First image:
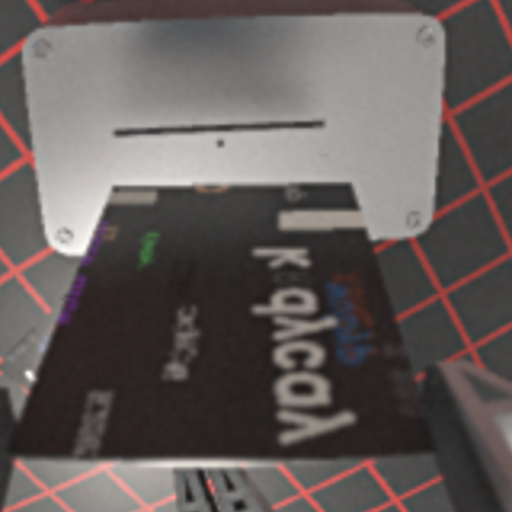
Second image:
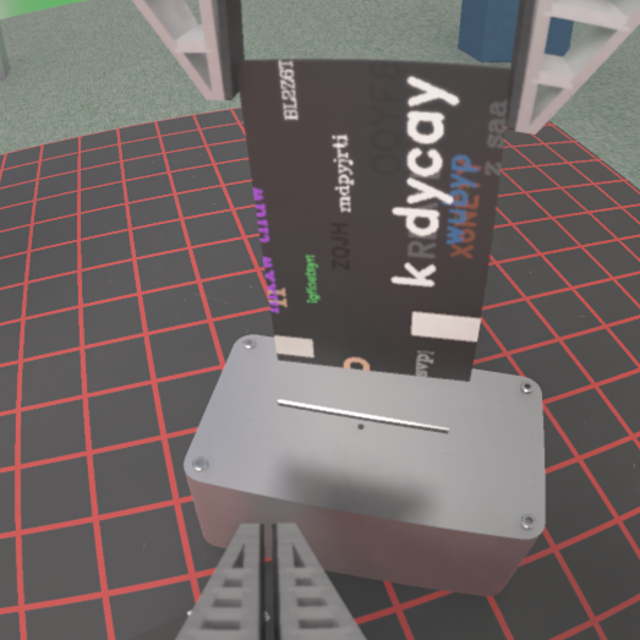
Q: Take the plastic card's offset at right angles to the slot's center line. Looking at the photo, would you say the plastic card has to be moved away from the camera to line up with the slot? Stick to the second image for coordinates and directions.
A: Yes
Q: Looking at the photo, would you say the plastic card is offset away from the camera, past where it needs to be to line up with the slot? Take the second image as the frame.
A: No
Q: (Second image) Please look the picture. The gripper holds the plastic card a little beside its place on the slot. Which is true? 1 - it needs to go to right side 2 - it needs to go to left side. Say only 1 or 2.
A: 2
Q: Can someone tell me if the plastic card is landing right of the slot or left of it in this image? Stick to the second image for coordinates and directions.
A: It's landing right of it.
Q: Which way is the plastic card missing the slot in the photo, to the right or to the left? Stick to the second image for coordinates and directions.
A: It's missing it to the right.
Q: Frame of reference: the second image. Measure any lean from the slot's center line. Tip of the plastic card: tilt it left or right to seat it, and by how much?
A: Left by 4°
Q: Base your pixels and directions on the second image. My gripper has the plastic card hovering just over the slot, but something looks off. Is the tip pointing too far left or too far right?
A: Too far right.
